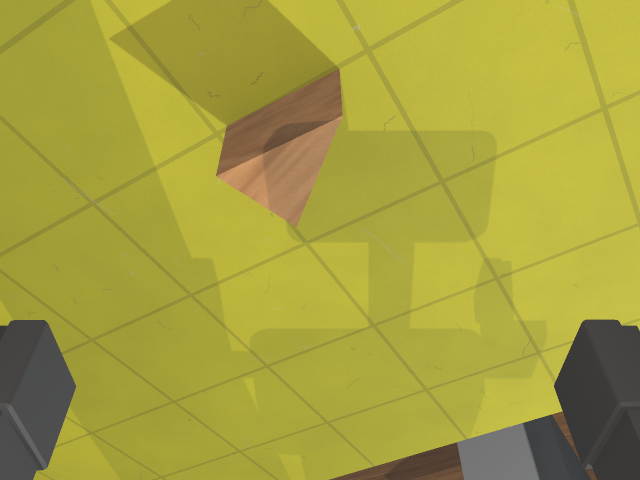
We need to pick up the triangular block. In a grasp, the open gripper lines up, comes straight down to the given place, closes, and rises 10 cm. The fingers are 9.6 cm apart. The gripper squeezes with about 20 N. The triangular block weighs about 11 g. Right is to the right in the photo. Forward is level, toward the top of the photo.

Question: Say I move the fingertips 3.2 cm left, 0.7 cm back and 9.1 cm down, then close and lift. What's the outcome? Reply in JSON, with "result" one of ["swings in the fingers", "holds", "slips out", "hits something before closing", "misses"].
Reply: {"result": "holds"}

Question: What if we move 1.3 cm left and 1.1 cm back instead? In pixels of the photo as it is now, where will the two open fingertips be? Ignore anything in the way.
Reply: (14, 388) and (487, 388)
